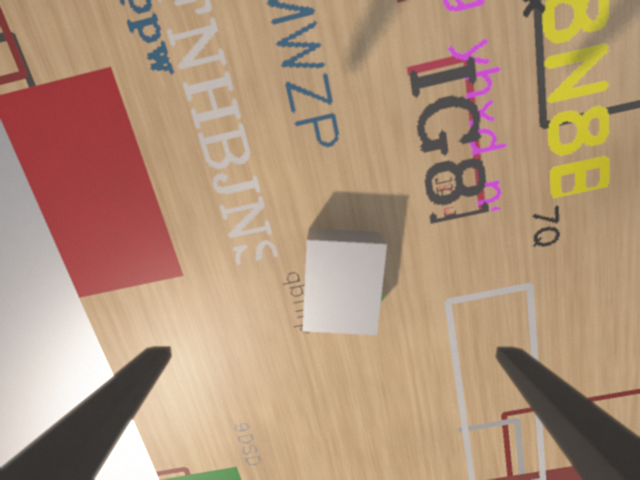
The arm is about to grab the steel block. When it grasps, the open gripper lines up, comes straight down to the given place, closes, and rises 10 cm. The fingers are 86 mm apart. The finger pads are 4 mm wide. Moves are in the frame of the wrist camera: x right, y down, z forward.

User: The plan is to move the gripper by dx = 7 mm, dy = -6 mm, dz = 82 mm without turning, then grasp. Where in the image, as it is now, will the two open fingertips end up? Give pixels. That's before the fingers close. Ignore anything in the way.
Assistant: (254, 287) and (427, 287)

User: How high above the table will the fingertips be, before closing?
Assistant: 16 mm

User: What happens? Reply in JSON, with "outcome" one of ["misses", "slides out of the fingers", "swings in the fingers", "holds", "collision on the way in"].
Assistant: {"outcome": "holds"}
